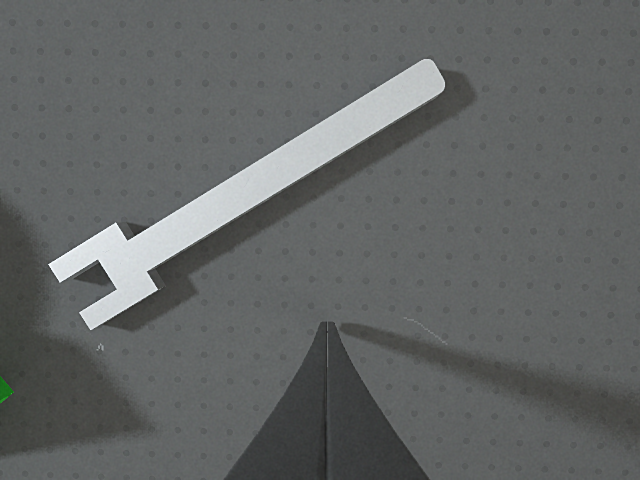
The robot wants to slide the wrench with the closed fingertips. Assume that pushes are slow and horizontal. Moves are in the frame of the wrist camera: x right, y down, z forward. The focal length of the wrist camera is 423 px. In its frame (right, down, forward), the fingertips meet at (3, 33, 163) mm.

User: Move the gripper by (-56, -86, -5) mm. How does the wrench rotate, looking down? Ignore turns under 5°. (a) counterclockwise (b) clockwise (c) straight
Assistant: a

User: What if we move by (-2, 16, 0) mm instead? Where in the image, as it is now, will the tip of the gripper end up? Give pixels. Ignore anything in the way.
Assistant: (321, 368)

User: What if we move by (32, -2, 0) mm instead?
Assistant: (411, 320)
